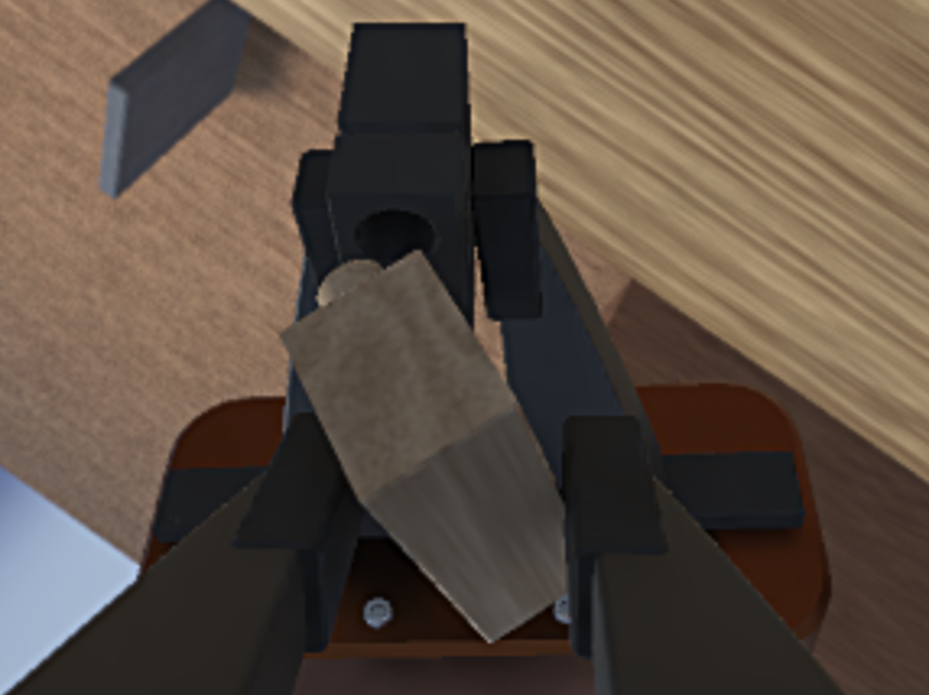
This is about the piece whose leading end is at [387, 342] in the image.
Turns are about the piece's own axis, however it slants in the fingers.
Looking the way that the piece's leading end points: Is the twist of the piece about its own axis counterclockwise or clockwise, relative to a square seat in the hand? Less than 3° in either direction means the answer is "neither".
Counterclockwise
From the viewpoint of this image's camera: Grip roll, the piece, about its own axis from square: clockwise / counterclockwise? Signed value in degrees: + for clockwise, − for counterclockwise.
-13.6
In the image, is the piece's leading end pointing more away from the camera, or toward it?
Away
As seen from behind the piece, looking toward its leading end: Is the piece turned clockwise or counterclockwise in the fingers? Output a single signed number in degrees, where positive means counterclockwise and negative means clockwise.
+13.6
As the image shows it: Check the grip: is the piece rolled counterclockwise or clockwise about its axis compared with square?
Counterclockwise
